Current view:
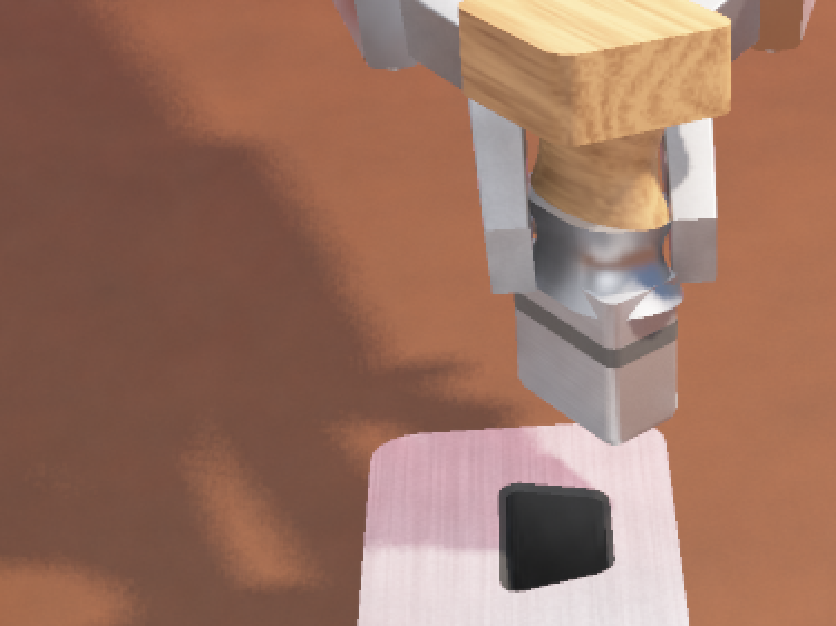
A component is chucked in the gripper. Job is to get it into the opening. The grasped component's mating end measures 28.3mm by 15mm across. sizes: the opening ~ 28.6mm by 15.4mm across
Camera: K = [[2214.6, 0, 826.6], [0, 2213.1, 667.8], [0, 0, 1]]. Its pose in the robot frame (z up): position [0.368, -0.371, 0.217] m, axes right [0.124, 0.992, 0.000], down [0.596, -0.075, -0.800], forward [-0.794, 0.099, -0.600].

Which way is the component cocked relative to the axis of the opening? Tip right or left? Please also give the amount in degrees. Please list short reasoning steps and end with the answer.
Tip at [603, 402]
50 mm back along its center line: [595, 83]
If it were straight, that would be at [581, 92]
The difference has a component of 14.9 px right
At about 7.11 px/mm, that's 14.9 / 7.11 = 2.1 mm
Its rear end leans asin(2.1 / 50) = 2° that way, so its tip points left
Final answer: left, 2°

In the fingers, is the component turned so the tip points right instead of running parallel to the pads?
no

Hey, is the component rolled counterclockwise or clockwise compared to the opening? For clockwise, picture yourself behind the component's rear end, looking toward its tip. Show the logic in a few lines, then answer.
Across its tip, its midline runs from [563, 413] to [642, 391]
Matched to the opening, that would run from [556, 403] to [650, 401]
So it's rolled about 30° counterclockwise
Final answer: counterclockwise

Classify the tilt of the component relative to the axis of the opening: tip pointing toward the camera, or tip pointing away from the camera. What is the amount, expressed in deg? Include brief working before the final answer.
Tip at [603, 402]
50 mm back along its center line: [595, 83]
If it were straight, that would be at [581, 92]
The difference has a component of 9.6 px away from the camera
At about 2.76 px/mm, that's 9.6 / 2.76 = 3.5 mm
Its rear end leans asin(3.5 / 50) = 4° that way, so its tip points toward the camera
Final answer: toward, 4°

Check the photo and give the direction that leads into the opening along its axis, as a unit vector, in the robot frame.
[0.00, 0.00, -1.00]

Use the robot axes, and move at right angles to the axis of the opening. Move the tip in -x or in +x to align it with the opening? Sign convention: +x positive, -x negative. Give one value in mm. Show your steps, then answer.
Move right ≈ -8.9 mm, along [-0.01, 1.00, 0.00]
Move away from the camera ≈ -11.3 mm, along [-1.00, -0.01, 0.00]
x: -8.9 × -0.01 + -11.3 × -1.0 = 11.4 mm
Final answer: 11.4

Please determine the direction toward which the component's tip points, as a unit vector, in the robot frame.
[0.07, -0.04, -1.00]

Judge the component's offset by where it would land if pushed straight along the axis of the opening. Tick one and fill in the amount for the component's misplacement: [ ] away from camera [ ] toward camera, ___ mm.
Away from camera, 11.3 mm

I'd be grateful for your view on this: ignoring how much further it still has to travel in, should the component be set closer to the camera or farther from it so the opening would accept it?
closer
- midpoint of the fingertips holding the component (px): [602, 256]
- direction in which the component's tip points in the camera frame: [-0.03, 0.84, 0.54]
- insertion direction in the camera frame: [0.00, 0.80, 0.60]
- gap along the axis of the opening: 15.9 mm
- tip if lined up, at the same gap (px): [548, 444]
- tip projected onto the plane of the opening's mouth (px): [609, 489]
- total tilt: 5°
